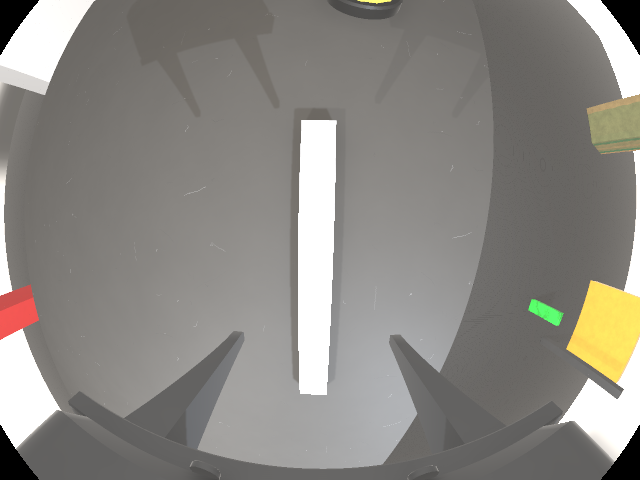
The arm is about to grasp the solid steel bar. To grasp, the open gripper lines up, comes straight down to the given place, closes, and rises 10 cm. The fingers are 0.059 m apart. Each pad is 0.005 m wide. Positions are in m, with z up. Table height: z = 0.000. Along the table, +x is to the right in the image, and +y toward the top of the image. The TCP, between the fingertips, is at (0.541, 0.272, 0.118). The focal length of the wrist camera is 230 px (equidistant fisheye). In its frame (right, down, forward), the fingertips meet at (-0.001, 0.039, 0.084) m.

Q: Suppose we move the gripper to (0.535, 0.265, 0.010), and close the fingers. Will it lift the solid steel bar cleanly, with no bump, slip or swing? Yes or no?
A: Yes
